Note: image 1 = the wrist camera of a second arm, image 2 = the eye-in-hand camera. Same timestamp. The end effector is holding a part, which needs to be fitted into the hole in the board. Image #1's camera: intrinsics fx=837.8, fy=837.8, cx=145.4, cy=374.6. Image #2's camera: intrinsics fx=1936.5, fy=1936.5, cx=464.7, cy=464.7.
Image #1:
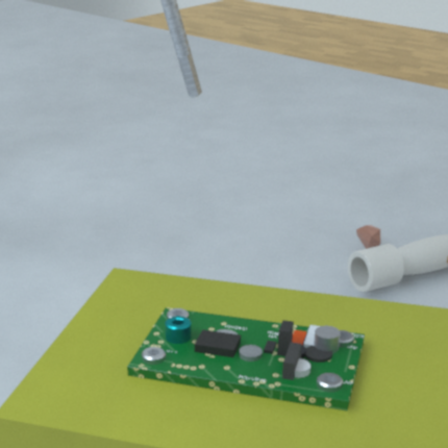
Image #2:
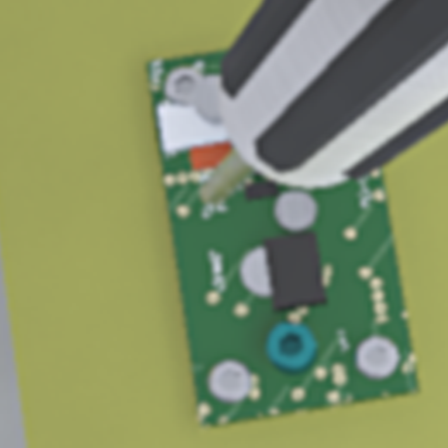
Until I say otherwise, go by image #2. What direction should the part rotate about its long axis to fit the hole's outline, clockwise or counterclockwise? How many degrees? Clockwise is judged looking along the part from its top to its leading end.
Can't tell exactly from this view: somewhere between 35° clockwise and 3° clockwise. I'd look again from closer, or from another side.

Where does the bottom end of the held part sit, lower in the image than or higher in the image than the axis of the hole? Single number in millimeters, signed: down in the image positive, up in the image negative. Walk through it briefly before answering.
Leading end at [212, 192], hole at [290, 344]
Gap along the axis ≈ 59.9 mm
Pushed straight in, it lands at [265, 319]
Its miss has a component of 24.8 px up in the image
Scale that way ≈ 6.7 px/mm
Offset = 24.8 / 6.7 = 3.7 mm
So: -3.7

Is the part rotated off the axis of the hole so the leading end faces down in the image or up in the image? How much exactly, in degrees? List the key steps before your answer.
Leading end at [212, 192]
50 mm back along its center line: [287, 117]
If it were straight, that would be at [141, 21]
The difference has a component of 86.6 px down in the image
At about 10.59 px/mm, that's 86.6 / 10.59 = 8.2 mm
Its top leans asin(8.2 / 50) = 9° that way, so its leading end points up in the image
So: 9° up

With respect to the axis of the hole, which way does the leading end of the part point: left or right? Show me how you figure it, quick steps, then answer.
Leading end at [212, 192]
50 mm back along its center line: [287, 117]
If it were straight, that would be at [141, 21]
The difference has a component of 145.0 px right
At about 11.13 px/mm, that's 145.0 / 11.13 = 13.0 mm
Its top leans asin(13.0 / 50) = 15° that way, so its leading end points left
So: Left
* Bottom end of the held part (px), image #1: [195, 94]
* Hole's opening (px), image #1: [178, 321]
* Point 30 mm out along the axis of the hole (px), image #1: [176, 217]
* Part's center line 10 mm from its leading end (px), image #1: [183, 53]
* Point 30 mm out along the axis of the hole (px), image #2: [269, 290]
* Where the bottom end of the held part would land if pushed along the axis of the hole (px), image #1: [196, 318]

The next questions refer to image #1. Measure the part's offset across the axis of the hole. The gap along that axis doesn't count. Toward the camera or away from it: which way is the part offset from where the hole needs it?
Away

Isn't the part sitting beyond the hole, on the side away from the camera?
Yes
